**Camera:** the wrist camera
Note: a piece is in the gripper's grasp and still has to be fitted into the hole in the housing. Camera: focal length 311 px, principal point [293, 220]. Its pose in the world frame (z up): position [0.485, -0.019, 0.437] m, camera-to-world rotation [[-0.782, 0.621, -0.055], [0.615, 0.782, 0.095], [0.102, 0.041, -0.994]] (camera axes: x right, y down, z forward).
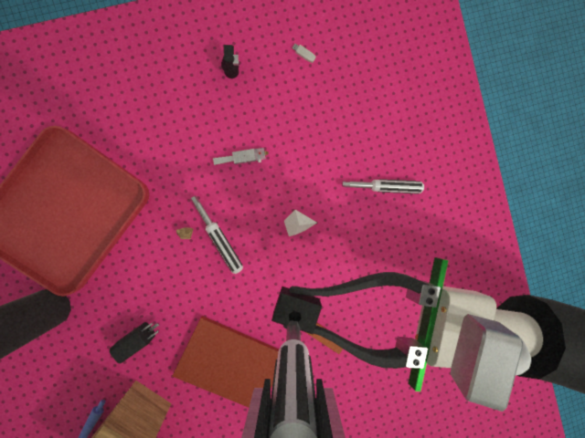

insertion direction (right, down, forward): [0.00, 0.00, 1.00]

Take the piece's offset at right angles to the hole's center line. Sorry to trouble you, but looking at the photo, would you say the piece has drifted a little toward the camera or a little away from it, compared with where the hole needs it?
away

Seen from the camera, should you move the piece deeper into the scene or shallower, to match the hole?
Shallower

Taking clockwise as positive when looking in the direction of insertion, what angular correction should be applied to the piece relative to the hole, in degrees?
17°

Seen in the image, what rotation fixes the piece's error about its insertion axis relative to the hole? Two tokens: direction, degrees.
clockwise 17

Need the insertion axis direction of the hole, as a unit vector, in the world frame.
[-0.06, 0.10, -0.99]
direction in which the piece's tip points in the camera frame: [0.00, 0.00, 1.00]

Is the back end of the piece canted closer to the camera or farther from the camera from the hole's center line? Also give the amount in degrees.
0°
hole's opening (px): [294, 317]

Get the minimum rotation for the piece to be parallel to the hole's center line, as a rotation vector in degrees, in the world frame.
[0, 0, 0]
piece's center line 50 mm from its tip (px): [293, 358]

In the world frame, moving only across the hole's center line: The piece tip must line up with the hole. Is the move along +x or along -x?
-x
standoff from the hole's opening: 9.2 mm
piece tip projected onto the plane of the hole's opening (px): [293, 321]
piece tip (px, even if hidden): [293, 326]
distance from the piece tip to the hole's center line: 3.3 mm
